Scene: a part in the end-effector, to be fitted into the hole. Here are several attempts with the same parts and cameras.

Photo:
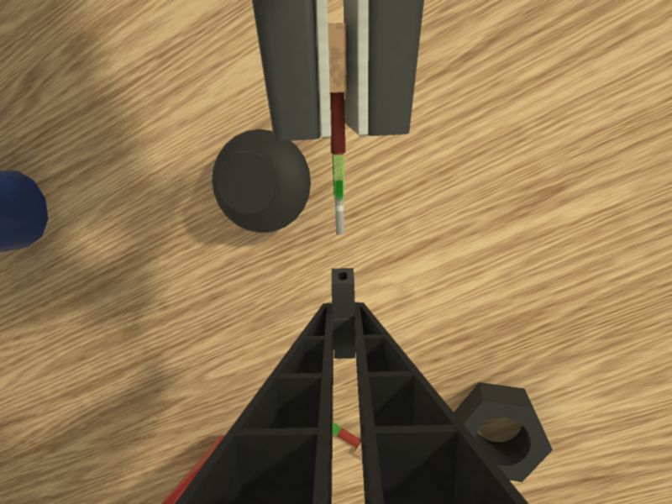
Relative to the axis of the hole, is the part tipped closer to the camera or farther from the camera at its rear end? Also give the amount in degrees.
3° farther
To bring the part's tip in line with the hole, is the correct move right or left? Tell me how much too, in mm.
0.4 mm right
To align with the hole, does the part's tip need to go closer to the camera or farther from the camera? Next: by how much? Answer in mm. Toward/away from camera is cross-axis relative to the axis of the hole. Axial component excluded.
1.6 mm farther
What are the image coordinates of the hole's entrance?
(342, 275)
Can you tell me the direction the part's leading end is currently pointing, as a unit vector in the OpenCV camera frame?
[0.02, 0.91, 0.42]

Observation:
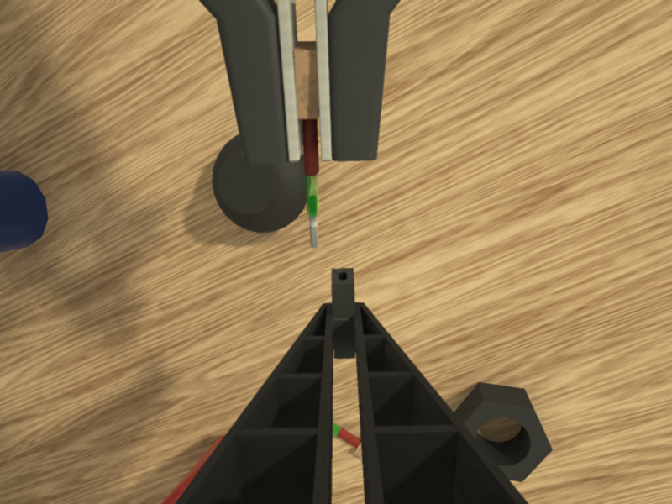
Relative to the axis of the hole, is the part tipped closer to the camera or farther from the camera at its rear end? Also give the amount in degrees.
6° closer
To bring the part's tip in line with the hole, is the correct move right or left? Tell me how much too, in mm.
6.5 mm right
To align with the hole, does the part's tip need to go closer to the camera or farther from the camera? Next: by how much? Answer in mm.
1.0 mm farther
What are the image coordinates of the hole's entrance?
(342, 275)
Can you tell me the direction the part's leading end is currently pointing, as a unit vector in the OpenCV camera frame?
[0.01, 0.84, 0.55]

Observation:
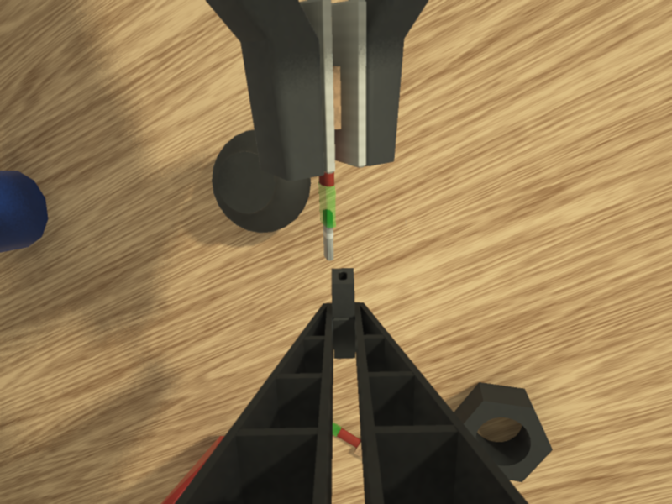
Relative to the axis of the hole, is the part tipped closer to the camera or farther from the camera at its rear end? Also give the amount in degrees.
4° farther
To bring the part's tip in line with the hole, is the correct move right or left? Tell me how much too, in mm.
3.2 mm right
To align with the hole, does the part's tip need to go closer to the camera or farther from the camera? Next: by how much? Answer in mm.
0.5 mm closer
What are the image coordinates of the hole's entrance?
(342, 275)
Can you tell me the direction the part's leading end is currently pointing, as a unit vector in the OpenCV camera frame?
[0.02, 0.91, 0.40]
